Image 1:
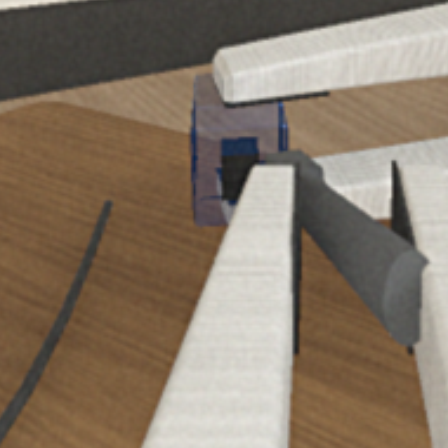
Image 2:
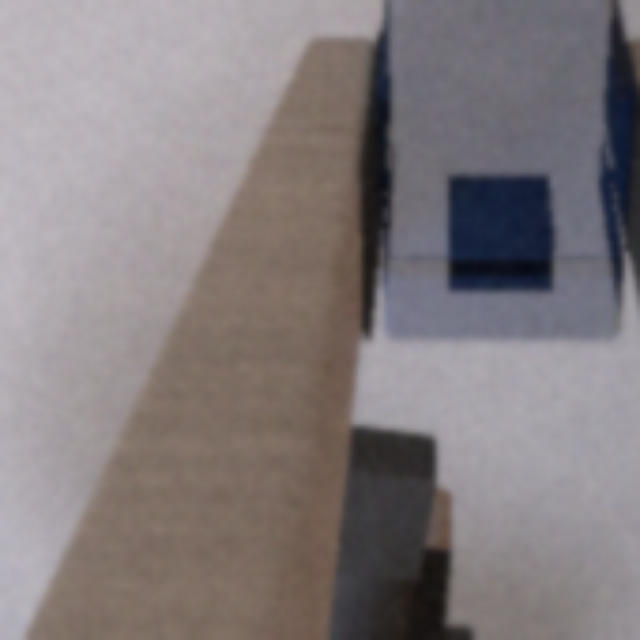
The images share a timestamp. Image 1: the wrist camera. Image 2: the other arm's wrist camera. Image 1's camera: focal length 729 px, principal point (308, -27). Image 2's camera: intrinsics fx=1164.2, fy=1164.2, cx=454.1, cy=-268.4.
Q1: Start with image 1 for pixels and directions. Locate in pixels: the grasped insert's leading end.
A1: (282, 175)

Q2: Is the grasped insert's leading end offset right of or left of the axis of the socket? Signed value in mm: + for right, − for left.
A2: 6.2

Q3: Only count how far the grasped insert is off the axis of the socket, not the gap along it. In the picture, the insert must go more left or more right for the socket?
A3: More left

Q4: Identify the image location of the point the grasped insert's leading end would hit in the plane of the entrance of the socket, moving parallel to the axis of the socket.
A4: (274, 127)

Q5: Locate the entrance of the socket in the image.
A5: (240, 177)

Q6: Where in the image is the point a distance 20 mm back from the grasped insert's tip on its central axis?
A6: (342, 233)

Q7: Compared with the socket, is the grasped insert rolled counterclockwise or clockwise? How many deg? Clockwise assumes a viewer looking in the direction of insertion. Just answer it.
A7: 0°

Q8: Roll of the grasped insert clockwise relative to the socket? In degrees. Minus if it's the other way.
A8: 0

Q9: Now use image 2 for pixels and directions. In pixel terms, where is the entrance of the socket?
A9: (499, 260)

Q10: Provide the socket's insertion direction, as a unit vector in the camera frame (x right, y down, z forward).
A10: [0.00, -0.92, -0.39]

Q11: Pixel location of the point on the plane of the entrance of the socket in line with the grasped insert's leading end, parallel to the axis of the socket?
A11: (389, 319)

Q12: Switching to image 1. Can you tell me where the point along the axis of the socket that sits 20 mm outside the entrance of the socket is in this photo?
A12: (244, 255)

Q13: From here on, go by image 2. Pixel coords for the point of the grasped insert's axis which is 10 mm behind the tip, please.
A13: (373, 562)

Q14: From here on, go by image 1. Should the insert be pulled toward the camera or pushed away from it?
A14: pushed

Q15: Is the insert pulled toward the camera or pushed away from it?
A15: pulled

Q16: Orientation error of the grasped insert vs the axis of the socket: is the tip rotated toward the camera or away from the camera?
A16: away

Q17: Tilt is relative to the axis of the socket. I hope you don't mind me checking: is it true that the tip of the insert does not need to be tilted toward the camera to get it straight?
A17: No

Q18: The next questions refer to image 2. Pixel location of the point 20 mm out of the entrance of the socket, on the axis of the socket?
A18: (495, 432)

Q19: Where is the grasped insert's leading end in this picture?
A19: (393, 451)

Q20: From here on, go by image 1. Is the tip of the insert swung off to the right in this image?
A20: No.

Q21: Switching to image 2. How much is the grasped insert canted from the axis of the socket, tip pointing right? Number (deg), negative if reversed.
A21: 10
